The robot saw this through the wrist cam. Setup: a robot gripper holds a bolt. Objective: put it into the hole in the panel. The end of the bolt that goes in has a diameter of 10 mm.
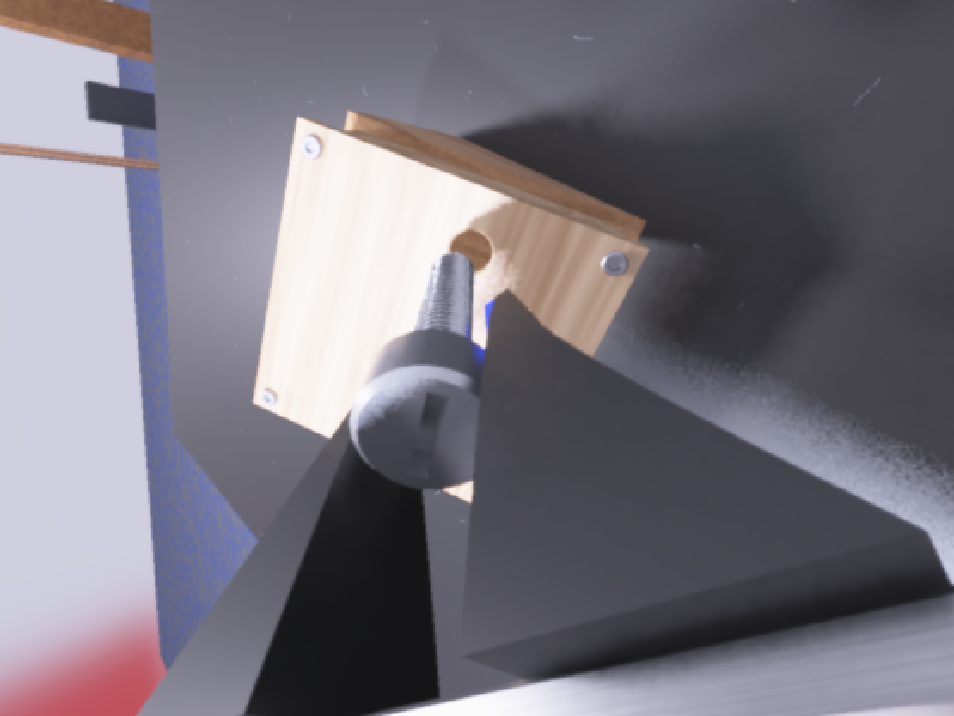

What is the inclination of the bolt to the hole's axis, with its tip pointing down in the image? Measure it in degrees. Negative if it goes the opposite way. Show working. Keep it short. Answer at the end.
Tip at (452, 272)
50 mm back along its center line: (430, 416)
If it were straight, that would be at (352, 379)
The difference has a component of 31.3 px down in the image
At about 6.89 px/mm, that's 31.3 / 6.89 = 4.5 mm
Its back end leans asin(4.5 / 50) = 5° that way, so its tip points up in the image
Answer: -5

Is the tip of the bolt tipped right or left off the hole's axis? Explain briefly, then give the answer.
Tip at (452, 272)
50 mm back along its center line: (430, 416)
If it were straight, that would be at (352, 379)
The difference has a component of 73.7 px right
At about 7.53 px/mm, that's 73.7 / 7.53 = 9.8 mm
Its back end leans asin(9.8 / 50) = 11° that way, so its tip points left
Answer: left
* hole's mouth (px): (470, 252)
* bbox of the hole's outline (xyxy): [449, 230, 491, 273]
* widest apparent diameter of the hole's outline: 44 px
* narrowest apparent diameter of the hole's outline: 41 px
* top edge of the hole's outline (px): (470, 230)
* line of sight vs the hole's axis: 18°
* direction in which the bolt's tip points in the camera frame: [0.07, -0.46, 0.89]
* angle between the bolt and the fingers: 13°
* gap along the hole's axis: 15.9 mm
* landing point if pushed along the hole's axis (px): (468, 255)
